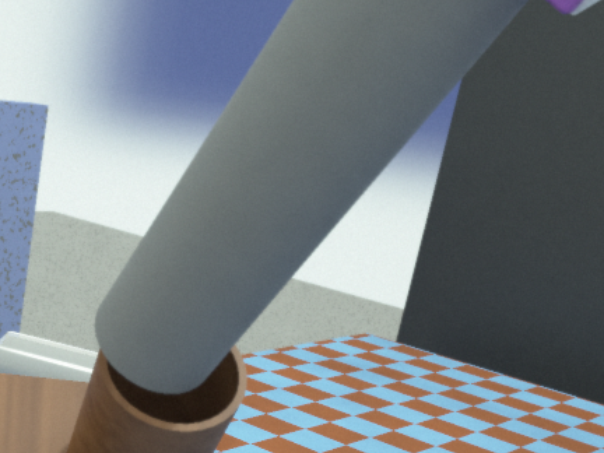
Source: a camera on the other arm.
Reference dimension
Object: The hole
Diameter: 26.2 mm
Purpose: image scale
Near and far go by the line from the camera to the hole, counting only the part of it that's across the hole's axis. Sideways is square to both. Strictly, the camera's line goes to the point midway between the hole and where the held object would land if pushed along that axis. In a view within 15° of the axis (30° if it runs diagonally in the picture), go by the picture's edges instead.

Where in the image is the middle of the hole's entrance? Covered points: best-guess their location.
(173, 366)
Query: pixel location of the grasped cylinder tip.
(154, 339)
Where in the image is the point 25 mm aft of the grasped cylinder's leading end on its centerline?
(214, 257)
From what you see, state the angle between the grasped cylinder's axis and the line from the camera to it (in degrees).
45°
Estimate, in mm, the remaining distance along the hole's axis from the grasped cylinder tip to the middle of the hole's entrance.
2.6 mm
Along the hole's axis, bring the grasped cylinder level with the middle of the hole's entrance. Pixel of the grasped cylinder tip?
(151, 347)
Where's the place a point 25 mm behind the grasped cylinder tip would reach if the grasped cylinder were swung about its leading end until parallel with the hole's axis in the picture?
(187, 253)
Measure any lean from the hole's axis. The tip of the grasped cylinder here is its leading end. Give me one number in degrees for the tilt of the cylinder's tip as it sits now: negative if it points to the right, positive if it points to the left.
+10°
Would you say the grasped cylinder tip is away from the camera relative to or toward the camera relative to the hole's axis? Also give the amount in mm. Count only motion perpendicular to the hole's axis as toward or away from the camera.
Away, 2.5 mm
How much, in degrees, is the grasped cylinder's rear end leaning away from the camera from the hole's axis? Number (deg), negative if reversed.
4
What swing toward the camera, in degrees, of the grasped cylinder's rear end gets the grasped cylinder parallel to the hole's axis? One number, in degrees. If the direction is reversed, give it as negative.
4
